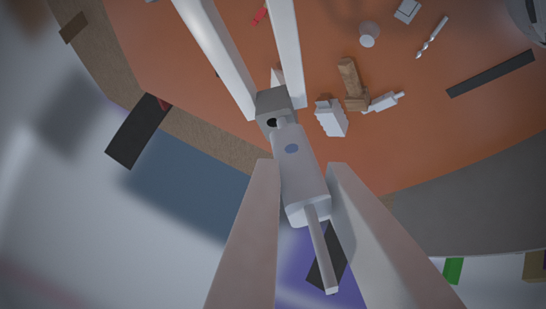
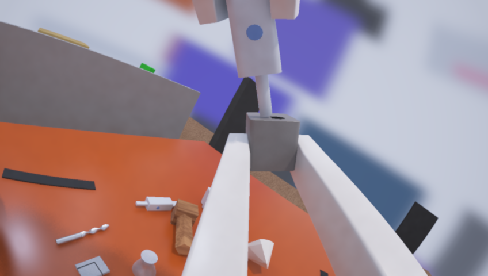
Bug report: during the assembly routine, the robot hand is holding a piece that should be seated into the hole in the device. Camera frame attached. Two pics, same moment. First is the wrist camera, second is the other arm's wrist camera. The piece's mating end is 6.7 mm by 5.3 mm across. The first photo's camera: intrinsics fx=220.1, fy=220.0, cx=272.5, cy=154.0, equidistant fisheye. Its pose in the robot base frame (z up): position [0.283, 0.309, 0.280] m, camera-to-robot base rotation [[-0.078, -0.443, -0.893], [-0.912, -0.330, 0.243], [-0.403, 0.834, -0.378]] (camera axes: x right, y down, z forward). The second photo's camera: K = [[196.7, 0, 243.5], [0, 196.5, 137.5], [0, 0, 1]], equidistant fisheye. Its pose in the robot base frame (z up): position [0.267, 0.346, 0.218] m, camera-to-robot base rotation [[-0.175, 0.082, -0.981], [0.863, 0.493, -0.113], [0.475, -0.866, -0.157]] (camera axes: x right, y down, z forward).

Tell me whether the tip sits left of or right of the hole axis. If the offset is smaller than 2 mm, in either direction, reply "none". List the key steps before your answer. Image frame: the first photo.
Tip at (282, 121), hole at (273, 122)
Gap along the axis ≈ 1.2 mm
Pushed straight in, it lands at (282, 119)
Its miss has a component of 9.1 px right
Scale that way ≈ 1.81 px/mm
Offset = 9.1 / 1.81 = 5.0 mm
Answer: Right
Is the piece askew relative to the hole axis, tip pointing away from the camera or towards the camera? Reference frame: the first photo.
Away
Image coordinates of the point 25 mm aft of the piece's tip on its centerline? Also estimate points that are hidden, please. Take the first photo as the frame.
(291, 151)
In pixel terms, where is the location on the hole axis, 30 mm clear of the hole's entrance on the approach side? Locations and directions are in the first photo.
(274, 168)
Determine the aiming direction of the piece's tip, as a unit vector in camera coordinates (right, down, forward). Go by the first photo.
[-0.14, -0.66, 0.74]
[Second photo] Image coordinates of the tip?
(264, 114)
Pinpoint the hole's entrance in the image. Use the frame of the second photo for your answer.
(276, 117)
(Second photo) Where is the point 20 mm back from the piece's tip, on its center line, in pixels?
(258, 67)
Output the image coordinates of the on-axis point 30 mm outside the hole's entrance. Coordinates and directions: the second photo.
(279, 48)
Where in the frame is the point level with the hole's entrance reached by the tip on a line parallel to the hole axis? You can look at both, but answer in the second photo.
(264, 117)
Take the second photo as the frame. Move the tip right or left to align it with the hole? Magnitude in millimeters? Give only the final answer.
5.2 mm right
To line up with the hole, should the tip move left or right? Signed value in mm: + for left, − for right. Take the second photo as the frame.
-5.2
